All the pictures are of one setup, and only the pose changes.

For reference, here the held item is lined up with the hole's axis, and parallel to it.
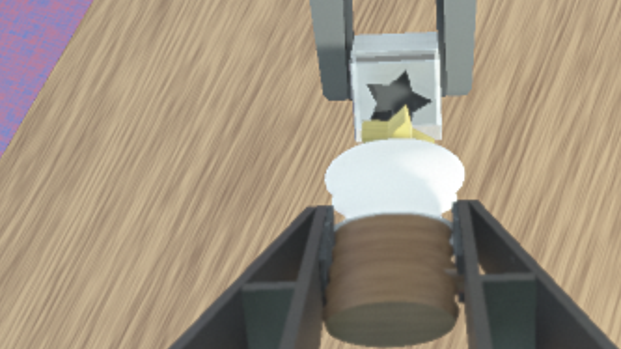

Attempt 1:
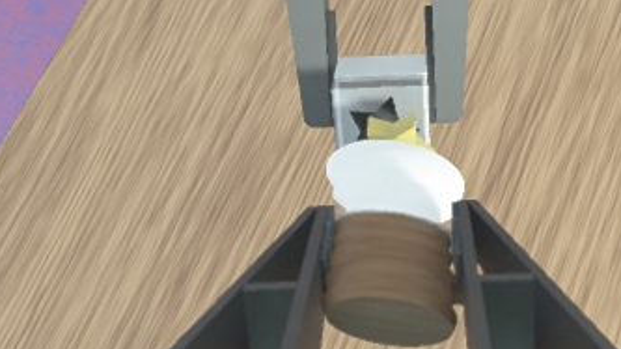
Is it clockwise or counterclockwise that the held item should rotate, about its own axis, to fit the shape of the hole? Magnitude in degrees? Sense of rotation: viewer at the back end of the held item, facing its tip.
Counterclockwise, 12°

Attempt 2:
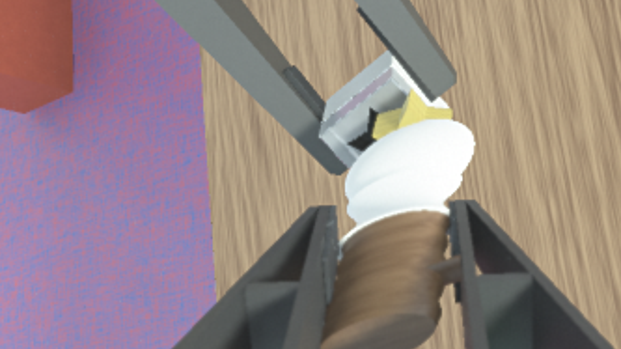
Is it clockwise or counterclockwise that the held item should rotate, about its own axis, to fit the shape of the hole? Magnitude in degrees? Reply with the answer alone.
Counterclockwise, 16°
